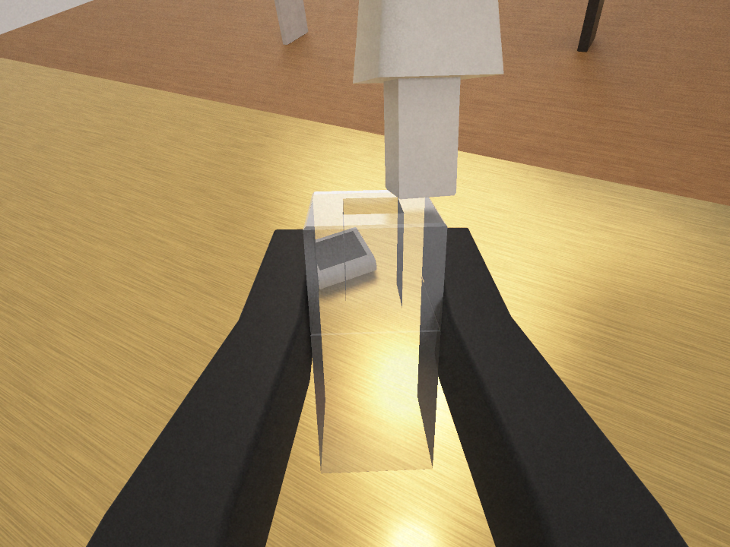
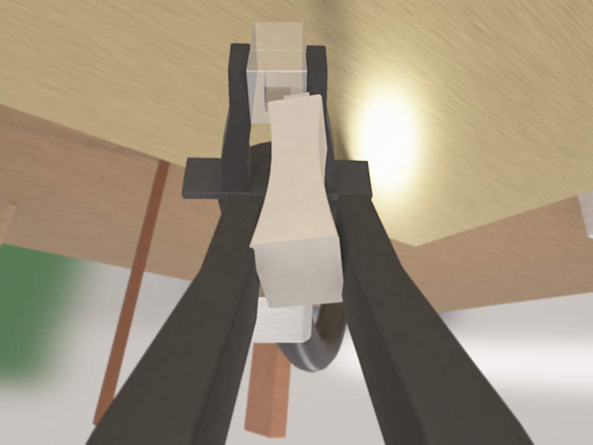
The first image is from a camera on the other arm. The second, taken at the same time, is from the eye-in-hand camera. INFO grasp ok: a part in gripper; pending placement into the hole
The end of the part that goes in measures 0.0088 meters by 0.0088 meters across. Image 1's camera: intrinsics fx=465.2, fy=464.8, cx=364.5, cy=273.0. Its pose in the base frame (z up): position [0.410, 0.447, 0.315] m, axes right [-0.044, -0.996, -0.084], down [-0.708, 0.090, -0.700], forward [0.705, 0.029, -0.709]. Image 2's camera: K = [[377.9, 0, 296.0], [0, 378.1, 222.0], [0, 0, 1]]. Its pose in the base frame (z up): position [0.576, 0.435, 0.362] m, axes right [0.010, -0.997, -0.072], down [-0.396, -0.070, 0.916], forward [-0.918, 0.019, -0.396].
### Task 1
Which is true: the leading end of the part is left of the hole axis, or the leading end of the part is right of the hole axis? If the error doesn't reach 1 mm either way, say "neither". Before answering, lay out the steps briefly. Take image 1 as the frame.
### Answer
Tip at (419, 192), hole at (371, 205)
Gap along the axis ≈ 2.2 mm
Pushed straight in, it lands at (418, 206)
Its miss has a component of 46.8 px right
Scale that way ≈ 6.29 px/mm
Offset = 46.8 / 6.29 = 7.4 mm
Final answer: right

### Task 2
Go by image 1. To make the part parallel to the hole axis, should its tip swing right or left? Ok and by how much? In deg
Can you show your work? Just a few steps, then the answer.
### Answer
Tip at (419, 192)
20 mm back along its center line: (420, 51)
If it were straight, that would be at (423, 50)
The difference has a component of 3.0 px left
At about 7.18 px/mm, that's 3.0 / 7.18 = 0.4 mm
Its tail end leans asin(0.4 / 20) = 1° that way, so its tip points right
Final answer: left, 1°

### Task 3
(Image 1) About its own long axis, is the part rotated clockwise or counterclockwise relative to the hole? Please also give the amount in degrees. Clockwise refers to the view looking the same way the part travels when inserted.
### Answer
counterclockwise, 9°

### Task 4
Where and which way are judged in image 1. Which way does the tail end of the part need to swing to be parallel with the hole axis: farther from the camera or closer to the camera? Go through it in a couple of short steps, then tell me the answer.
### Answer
If it were straight, the part would be seen about 76° from end-on
It's seen about 79° from end-on
Its tail end leans 79 - 76 = 3° farther from the camera, so its tip points closer to the camera
Final answer: closer

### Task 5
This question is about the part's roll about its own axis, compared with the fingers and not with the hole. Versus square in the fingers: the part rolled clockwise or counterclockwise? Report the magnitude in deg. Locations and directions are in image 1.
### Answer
counterclockwise, 9°
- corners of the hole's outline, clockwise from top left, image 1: (343, 198), (397, 197), (404, 213), (342, 214)
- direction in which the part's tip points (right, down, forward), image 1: [0.03, 0.94, 0.35]
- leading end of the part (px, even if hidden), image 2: (298, 105)
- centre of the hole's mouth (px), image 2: (277, 99)
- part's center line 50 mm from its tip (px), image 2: (299, 191)
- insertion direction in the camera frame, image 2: [-0.02, -0.72, 0.70]
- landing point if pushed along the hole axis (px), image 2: (298, 102)
